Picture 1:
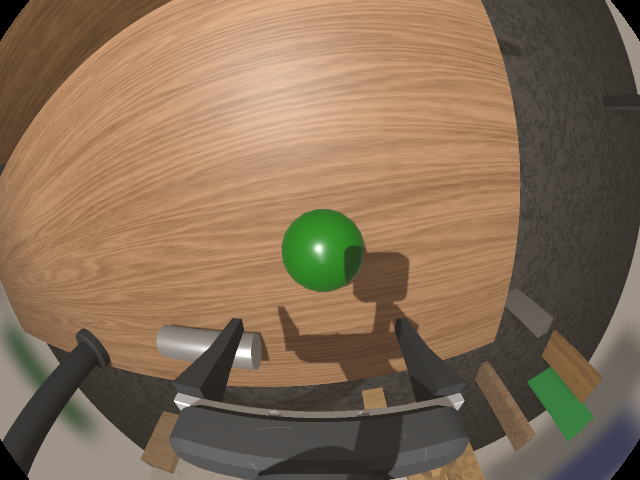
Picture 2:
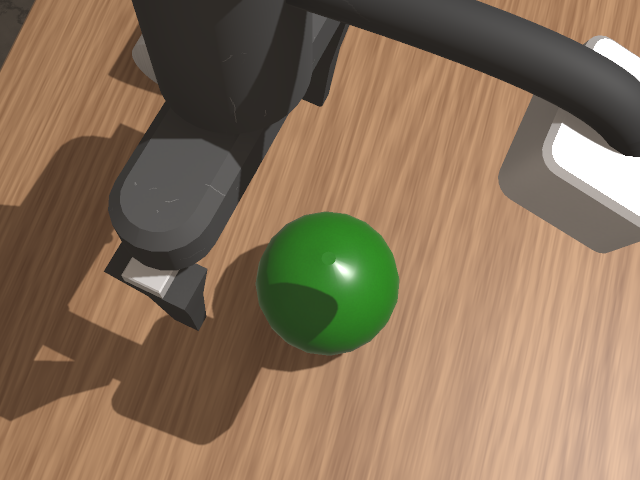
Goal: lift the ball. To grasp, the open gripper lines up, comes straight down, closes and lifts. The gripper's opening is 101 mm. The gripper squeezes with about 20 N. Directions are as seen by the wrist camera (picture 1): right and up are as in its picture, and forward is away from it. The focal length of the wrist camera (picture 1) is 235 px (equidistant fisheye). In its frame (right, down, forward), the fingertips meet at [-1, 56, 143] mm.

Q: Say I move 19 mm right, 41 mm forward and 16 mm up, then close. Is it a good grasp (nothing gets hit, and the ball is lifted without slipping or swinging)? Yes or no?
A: No

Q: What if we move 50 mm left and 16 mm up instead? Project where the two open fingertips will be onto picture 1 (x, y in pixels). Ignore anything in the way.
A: [178, 296] and [319, 304]

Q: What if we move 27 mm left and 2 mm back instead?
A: [205, 321] and [356, 327]

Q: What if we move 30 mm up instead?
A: [240, 279] and [397, 279]

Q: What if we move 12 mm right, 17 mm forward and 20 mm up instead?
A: [264, 290] and [404, 289]
